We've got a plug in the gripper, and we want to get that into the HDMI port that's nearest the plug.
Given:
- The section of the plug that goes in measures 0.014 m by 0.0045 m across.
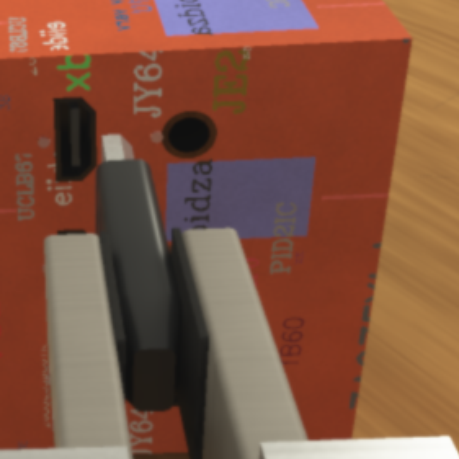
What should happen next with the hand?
Shift the plug 6 mm left and 2 mm to the far side. Then guide it straight in.
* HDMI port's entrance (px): (75, 140)
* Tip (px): (116, 172)
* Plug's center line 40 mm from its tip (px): (147, 345)
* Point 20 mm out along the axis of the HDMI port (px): (84, 206)
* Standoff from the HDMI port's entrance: 14 mm
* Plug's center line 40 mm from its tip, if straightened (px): (148, 343)
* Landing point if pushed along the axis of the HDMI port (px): (108, 126)
